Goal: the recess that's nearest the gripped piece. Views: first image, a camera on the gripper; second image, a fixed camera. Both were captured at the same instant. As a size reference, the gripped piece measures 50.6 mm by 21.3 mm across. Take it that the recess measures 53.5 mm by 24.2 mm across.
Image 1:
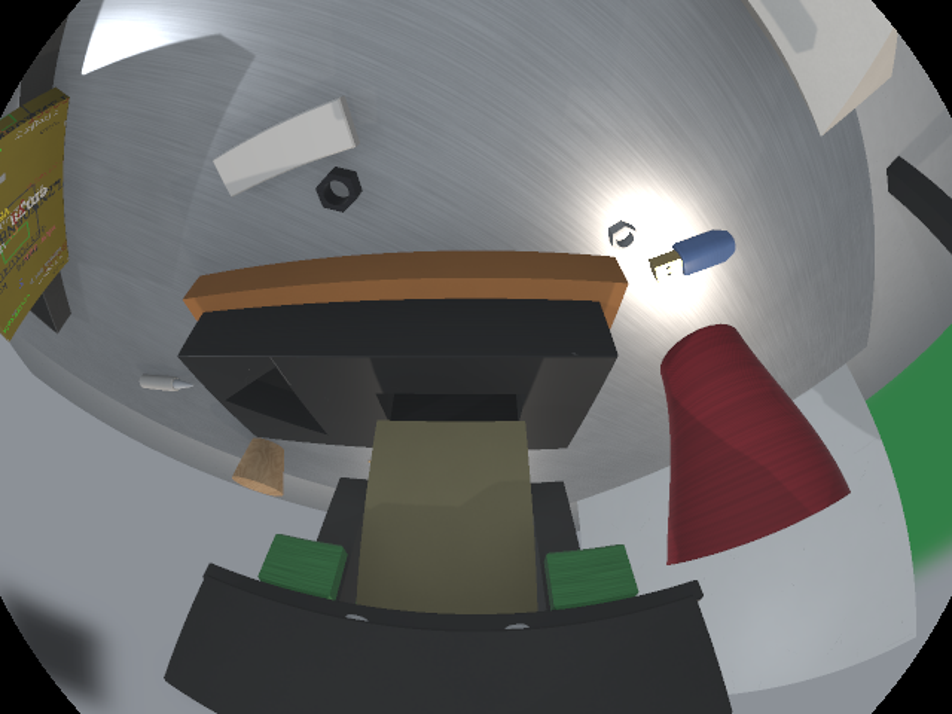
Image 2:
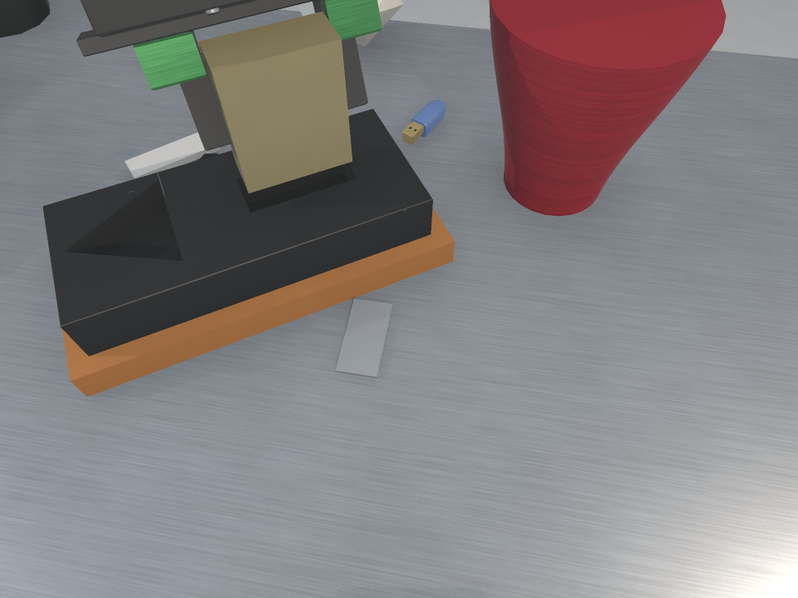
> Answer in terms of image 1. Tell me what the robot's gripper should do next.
It's lined up and straight, so guide it straight in.
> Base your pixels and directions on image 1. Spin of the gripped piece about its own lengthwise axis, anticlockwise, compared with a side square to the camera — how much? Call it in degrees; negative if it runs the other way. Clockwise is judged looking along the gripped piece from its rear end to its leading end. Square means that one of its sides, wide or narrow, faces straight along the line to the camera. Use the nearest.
4
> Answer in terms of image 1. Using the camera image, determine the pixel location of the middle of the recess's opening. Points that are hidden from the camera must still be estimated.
(451, 411)
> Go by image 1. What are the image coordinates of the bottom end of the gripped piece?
(451, 435)
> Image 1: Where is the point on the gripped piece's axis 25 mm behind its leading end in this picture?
(449, 502)
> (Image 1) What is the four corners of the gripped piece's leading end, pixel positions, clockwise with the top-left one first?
(377, 420), (525, 420), (518, 445), (390, 445)
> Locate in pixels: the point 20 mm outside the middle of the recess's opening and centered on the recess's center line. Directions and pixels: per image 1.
(449, 460)
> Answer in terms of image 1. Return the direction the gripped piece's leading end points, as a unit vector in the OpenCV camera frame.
[-0.01, -0.78, 0.63]
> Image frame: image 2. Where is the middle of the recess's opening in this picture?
(296, 178)
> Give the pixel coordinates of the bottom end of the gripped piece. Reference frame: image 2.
(294, 162)
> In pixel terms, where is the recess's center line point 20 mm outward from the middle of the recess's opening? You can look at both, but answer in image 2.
(290, 146)
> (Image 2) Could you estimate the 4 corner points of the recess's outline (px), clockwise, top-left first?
(236, 178), (339, 147), (357, 178), (250, 212)
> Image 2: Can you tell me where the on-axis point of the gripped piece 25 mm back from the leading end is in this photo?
(285, 119)
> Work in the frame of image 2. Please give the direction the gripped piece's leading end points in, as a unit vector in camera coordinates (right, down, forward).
[0.00, 0.56, 0.83]
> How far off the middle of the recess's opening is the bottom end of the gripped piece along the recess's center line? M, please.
0.0101 m
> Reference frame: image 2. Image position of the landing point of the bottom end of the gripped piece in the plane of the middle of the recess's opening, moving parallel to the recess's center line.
(297, 178)
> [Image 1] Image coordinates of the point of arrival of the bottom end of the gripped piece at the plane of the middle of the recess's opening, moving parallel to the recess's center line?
(452, 410)
